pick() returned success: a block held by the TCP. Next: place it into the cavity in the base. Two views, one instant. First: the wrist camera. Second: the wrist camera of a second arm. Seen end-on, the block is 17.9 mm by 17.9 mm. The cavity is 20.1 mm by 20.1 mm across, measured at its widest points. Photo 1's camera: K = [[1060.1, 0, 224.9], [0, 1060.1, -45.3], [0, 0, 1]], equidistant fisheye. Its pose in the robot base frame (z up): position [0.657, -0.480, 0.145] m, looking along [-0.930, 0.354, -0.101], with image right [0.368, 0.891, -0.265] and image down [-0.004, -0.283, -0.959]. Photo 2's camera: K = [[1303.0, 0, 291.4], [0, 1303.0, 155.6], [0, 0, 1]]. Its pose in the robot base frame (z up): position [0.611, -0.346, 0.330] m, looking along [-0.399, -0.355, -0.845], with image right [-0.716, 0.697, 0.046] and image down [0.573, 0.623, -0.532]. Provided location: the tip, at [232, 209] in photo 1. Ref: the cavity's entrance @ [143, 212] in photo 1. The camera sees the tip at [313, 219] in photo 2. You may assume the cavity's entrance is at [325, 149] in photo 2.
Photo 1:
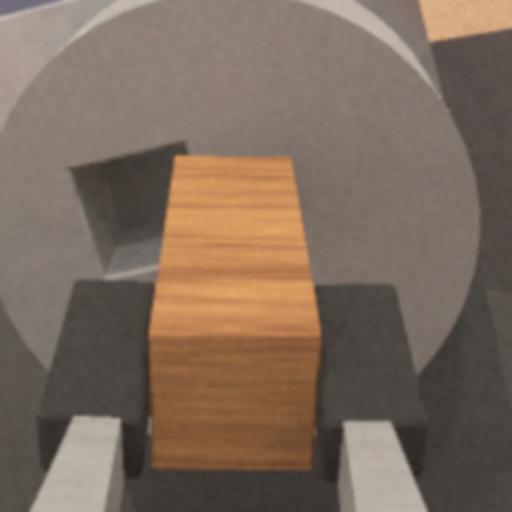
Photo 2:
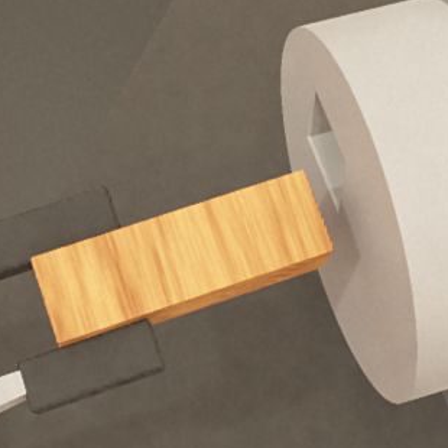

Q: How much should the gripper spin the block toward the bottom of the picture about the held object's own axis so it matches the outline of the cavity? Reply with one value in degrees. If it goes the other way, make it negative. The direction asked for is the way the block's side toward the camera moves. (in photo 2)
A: -16
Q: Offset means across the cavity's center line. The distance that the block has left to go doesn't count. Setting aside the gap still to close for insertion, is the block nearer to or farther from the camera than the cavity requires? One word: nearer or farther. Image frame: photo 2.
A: nearer
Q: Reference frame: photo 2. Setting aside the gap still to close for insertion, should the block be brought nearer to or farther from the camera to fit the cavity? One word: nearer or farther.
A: farther
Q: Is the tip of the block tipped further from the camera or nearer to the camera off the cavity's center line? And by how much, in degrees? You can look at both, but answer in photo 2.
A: Nearer, 1 deg
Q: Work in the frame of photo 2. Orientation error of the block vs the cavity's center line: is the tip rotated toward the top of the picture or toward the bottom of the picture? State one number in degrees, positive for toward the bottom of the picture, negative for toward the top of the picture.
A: -3
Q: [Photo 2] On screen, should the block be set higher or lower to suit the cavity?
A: higher
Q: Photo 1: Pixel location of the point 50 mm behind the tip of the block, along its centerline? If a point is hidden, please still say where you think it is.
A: [233, 368]
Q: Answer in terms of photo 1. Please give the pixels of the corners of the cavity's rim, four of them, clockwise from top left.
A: [69, 171], [184, 143], [216, 253], [104, 277]
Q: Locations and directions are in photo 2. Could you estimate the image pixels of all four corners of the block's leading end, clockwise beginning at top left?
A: [304, 169], [334, 249], [322, 266], [294, 191]
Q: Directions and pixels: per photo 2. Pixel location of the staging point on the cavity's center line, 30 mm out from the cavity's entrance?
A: [194, 183]
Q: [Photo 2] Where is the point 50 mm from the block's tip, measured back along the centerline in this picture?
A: [86, 295]
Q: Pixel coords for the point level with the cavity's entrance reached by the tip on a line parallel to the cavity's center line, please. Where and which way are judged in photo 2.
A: [350, 209]
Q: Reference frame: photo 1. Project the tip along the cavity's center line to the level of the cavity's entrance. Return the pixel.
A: [234, 191]
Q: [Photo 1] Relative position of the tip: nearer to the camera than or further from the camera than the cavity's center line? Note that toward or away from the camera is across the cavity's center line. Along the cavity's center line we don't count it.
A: Nearer
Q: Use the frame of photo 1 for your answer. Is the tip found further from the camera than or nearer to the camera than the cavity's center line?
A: Nearer
